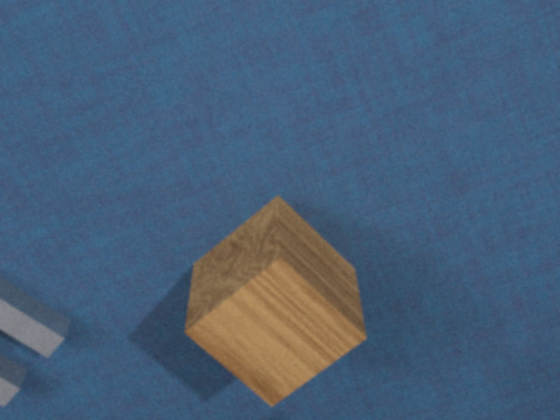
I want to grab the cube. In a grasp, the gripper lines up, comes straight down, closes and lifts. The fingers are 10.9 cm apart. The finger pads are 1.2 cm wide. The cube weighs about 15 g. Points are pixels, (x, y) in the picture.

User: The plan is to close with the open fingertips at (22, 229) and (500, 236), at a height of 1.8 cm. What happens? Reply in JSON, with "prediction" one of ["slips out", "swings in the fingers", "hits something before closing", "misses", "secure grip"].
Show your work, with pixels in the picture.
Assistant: Way in: clear.
The fingers overlap it by 1.1 cm from their tips.
They meet a corner or a slope.
That's too steep for friction to hold.
Answer: {"prediction": "slips out"}
